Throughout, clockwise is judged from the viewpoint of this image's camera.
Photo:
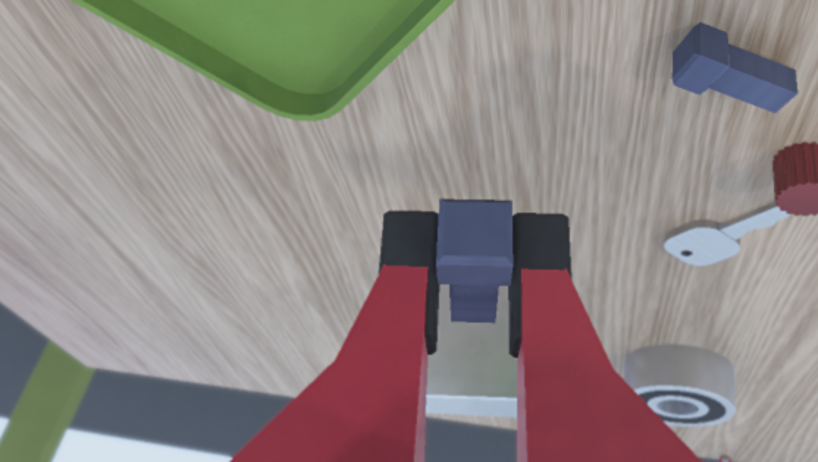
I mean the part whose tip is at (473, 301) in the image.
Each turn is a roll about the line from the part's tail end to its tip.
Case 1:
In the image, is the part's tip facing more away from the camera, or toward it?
away
